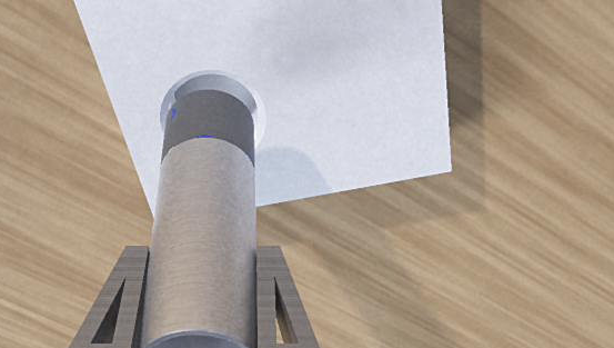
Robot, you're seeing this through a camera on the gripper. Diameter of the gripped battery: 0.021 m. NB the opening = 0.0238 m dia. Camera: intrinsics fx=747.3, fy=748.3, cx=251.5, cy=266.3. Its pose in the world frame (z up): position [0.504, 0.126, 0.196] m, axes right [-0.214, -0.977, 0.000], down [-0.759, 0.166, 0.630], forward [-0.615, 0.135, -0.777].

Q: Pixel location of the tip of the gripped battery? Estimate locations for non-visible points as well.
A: (210, 126)
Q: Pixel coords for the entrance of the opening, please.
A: (213, 119)
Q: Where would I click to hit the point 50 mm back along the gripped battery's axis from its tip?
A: (201, 283)
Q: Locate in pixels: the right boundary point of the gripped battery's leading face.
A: (253, 130)
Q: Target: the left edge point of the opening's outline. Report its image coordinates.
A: (167, 115)
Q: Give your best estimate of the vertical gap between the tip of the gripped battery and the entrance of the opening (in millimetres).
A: 17.5 mm
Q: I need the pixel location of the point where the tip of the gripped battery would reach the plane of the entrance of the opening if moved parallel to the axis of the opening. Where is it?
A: (213, 93)
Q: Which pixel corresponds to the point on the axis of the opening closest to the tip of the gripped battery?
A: (210, 154)
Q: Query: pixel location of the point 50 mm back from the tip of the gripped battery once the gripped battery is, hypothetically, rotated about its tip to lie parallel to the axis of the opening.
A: (198, 257)
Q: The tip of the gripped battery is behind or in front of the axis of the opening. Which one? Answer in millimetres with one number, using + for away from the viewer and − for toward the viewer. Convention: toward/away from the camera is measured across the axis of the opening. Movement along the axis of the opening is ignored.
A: -7.5
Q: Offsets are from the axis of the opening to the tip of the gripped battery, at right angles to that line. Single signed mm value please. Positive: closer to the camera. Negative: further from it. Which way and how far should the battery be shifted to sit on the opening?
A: -7.5
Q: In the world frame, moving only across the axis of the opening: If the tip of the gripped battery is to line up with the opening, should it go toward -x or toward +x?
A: -x
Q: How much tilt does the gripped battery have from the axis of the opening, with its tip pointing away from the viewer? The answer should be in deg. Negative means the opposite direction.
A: -7
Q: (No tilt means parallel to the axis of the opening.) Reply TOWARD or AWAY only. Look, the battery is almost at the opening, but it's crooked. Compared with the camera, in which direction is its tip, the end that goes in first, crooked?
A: TOWARD
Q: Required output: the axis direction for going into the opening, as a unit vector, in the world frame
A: [0.00, 0.00, -1.00]
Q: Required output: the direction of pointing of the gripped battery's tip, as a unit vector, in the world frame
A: [0.13, -0.02, -0.99]
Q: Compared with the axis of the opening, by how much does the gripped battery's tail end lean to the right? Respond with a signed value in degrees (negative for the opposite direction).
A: 1
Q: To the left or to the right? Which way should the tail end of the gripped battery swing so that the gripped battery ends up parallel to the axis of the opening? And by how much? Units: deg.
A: left, 1°
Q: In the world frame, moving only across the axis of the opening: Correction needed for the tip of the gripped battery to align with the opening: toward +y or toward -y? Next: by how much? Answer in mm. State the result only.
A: +y, 1.8 mm
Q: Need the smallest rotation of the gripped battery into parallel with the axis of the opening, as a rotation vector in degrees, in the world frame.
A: [1, 7, 0]
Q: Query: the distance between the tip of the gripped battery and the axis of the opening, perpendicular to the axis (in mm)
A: 7.5 mm
